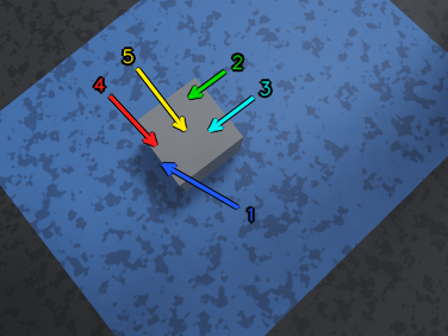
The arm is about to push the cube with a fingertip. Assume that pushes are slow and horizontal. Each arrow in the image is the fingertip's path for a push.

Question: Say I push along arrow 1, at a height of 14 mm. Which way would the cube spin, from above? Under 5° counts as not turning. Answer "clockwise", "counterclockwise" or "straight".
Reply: clockwise
